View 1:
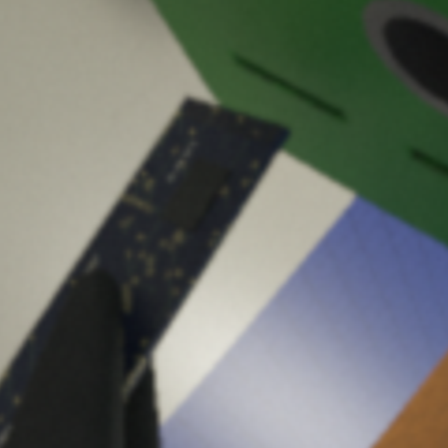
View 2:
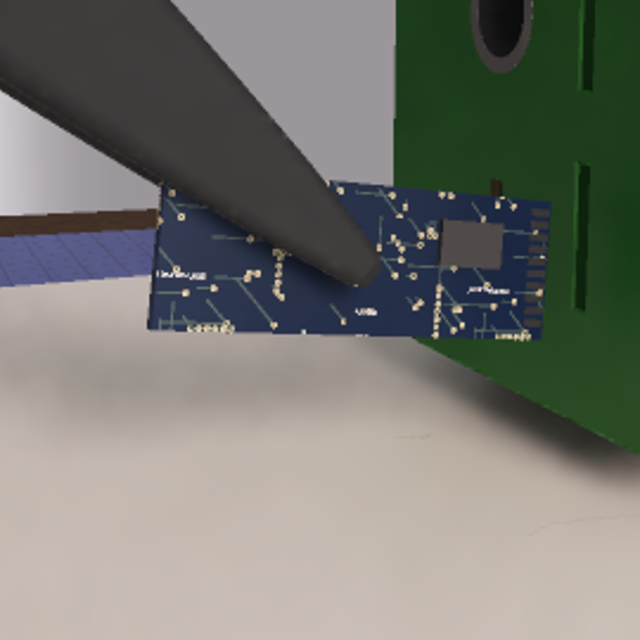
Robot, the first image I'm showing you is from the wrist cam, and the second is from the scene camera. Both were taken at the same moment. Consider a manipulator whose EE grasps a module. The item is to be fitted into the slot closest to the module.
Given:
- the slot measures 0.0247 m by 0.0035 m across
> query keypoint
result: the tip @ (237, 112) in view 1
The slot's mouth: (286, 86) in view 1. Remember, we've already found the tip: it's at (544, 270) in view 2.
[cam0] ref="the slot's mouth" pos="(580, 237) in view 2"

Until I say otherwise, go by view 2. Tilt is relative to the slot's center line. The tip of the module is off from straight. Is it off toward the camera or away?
away
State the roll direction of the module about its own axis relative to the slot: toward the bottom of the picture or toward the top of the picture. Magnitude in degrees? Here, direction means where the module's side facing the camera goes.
7° up
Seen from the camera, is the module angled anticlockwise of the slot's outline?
Yes
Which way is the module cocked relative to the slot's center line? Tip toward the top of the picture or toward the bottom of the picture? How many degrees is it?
7° down
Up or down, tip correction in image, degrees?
Up 7°
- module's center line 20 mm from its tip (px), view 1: (170, 215)
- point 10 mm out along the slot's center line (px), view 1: (246, 132)
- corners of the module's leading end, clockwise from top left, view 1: (186, 94), (287, 126), (292, 131), (191, 99)
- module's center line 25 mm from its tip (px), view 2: (413, 262)
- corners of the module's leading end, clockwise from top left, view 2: (546, 201), (552, 201), (542, 340), (536, 339)
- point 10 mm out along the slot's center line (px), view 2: (529, 242)
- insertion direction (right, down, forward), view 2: [0.86, -0.03, 0.51]
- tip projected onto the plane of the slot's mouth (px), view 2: (582, 266)
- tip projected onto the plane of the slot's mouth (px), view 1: (266, 78)
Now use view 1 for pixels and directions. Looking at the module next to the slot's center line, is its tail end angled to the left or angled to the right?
right
